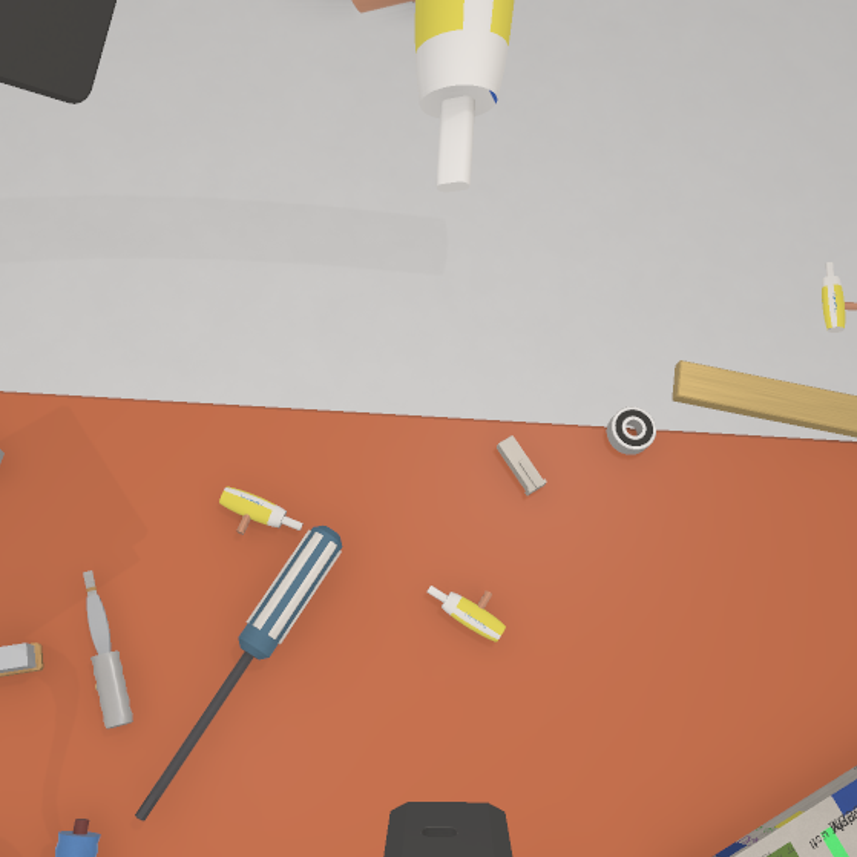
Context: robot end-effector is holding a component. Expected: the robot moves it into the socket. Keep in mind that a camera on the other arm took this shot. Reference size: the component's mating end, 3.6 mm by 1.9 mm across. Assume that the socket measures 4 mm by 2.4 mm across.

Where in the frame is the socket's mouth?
[439, 831]
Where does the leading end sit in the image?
[453, 187]
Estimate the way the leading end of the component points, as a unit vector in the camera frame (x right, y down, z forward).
[-0.06, 1.00, -0.02]
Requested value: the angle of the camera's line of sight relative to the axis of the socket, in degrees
63°
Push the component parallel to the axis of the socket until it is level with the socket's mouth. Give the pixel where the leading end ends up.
[458, 831]
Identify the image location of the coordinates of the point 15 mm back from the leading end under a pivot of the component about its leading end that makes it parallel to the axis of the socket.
[451, 28]
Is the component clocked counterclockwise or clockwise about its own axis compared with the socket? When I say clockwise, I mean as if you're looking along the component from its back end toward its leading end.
clockwise
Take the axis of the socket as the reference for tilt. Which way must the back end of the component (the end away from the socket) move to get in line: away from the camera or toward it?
Toward it
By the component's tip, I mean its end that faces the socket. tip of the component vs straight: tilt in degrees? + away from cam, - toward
-9°
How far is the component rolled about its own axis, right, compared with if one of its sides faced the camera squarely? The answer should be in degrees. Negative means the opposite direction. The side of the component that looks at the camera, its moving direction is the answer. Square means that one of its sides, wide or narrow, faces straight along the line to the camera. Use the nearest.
-21
